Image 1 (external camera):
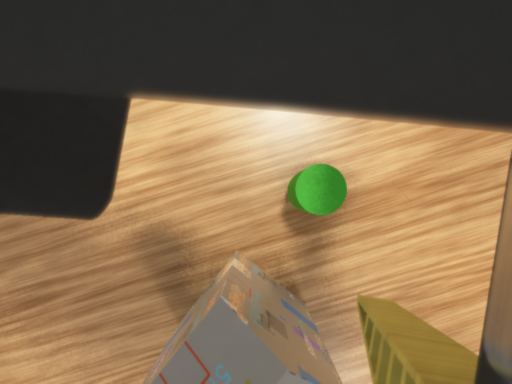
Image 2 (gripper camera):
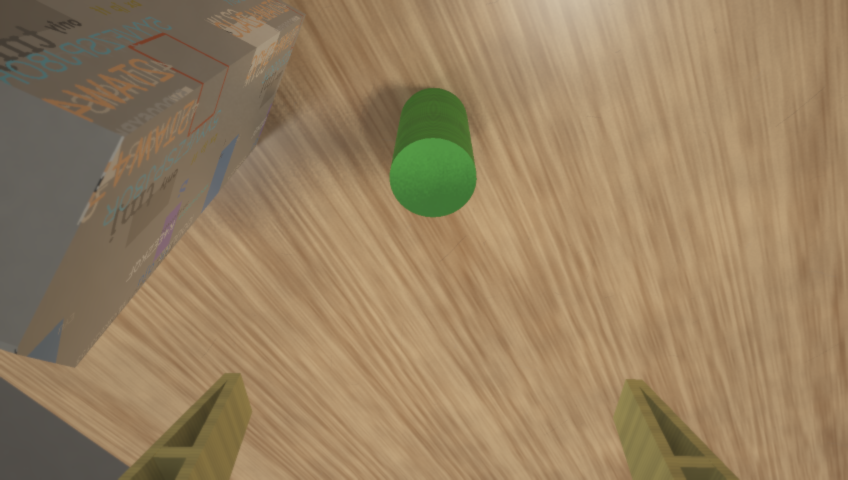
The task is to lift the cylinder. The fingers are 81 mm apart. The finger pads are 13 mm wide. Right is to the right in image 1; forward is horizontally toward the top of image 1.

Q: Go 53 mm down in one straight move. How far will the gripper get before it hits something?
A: All the way
